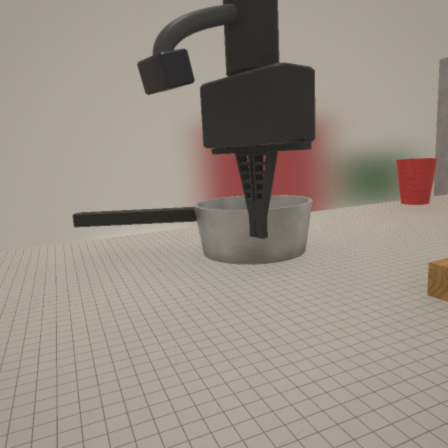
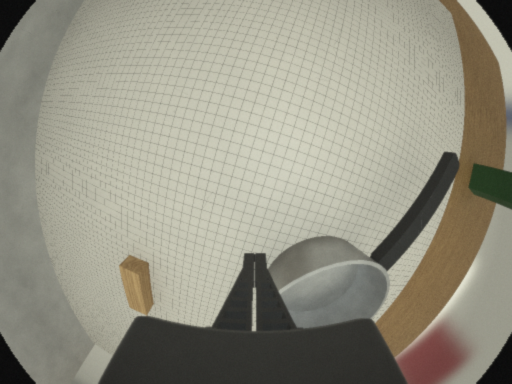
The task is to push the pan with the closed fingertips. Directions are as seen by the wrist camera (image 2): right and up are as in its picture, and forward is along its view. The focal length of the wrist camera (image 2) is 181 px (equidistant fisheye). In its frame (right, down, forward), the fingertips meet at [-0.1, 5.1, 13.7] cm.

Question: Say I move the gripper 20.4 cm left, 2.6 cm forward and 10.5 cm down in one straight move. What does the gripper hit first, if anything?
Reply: Nothing

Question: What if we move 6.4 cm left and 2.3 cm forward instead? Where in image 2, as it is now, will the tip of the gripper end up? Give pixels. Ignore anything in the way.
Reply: [187, 245]

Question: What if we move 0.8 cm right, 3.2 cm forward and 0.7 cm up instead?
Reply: [263, 237]

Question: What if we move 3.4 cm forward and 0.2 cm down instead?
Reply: [255, 246]
